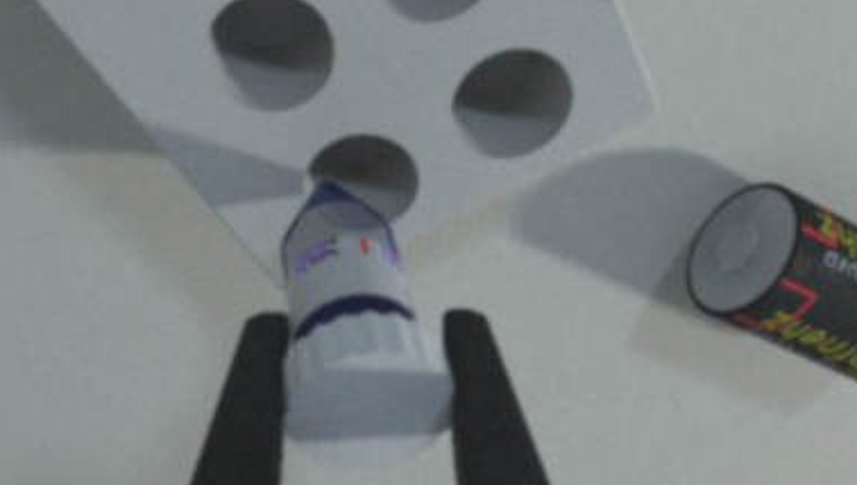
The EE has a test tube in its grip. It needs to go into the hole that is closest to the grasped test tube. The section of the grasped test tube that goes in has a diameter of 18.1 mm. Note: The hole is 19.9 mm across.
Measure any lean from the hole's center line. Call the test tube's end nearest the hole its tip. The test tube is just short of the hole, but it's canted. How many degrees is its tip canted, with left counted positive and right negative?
+5°

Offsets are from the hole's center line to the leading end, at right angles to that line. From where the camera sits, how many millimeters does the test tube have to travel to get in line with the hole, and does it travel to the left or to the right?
6.1 mm, to the right

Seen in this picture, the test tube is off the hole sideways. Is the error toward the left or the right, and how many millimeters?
Toward the left, 6.1 mm
